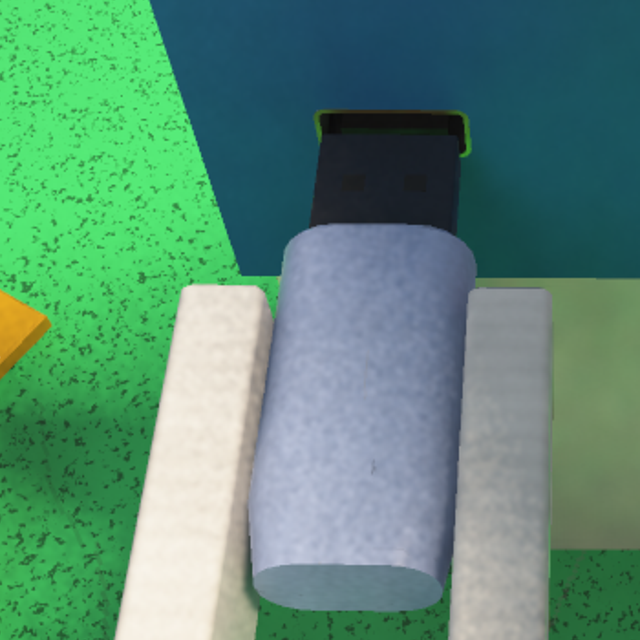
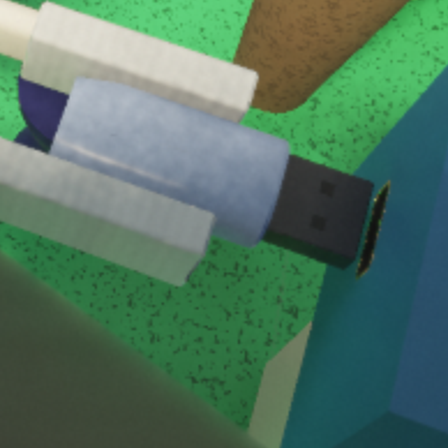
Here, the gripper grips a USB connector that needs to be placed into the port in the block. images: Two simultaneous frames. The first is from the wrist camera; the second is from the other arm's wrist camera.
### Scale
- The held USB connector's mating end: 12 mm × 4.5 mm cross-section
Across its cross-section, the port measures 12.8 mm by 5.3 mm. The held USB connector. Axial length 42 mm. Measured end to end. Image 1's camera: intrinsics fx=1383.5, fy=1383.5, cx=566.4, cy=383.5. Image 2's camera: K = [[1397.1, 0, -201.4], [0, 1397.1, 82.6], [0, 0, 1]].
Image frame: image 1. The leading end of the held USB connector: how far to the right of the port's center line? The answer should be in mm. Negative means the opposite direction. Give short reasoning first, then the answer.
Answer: Tip at [392, 149], port at [393, 133]
Gap along the axis ≈ 1.7 mm
Pushed straight in, it lands at [393, 135]
Its miss has a component of 0.4 px to the right
Scale that way ≈ 11.29 px/mm
Offset = 0.4 / 11.29 = 0.0 mm
Final answer: 0.0
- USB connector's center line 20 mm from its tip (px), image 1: [373, 337]
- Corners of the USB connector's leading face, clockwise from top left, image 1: [321, 132], [458, 133], [461, 167], [328, 166]
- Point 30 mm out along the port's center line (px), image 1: [364, 423]
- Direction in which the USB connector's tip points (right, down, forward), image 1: [0.01, -0.85, 0.53]
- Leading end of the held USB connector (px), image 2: [359, 226]
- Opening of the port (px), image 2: [373, 230]
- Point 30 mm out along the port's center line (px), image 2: [156, 154]
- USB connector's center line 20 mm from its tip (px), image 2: [214, 175]
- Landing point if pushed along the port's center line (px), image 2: [372, 231]
